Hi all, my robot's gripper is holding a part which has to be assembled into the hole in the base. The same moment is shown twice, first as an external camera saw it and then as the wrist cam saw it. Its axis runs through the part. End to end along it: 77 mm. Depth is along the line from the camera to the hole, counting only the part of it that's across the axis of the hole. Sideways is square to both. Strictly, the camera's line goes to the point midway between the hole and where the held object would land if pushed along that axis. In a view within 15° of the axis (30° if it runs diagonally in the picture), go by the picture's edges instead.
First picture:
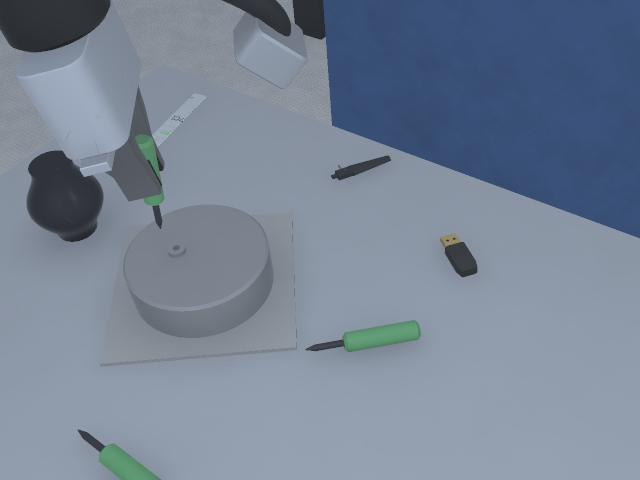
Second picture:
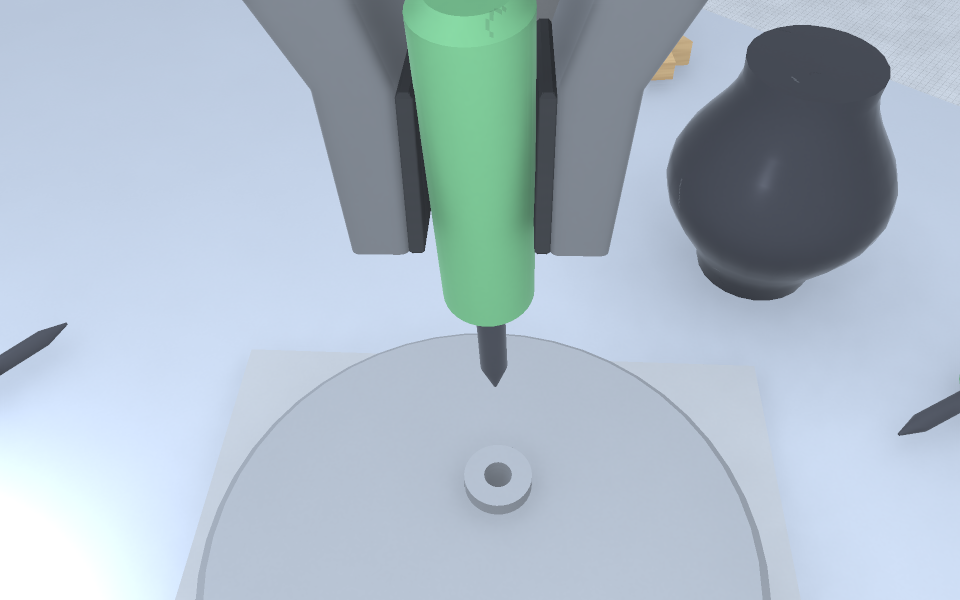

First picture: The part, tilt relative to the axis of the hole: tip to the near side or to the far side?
far side
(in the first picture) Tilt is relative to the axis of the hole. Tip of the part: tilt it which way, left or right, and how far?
4° to the right
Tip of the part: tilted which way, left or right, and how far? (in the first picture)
4° to the left
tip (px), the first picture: [160, 228]
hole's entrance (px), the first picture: [176, 247]
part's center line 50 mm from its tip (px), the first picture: [148, 172]
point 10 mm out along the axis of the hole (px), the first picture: [173, 237]
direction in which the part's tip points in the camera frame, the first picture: [-0.01, 0.68, 0.73]
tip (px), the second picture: [495, 385]
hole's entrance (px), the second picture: [498, 474]
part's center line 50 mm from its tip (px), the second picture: [481, 181]
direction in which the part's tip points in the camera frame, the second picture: [0.05, 0.59, 0.81]
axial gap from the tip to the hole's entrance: 20.2 mm
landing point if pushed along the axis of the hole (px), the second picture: [496, 445]
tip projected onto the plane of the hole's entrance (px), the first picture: [167, 249]
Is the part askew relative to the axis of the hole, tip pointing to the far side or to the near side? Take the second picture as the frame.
far side
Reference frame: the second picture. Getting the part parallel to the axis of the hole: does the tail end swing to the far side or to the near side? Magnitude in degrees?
far side, 5 degrees
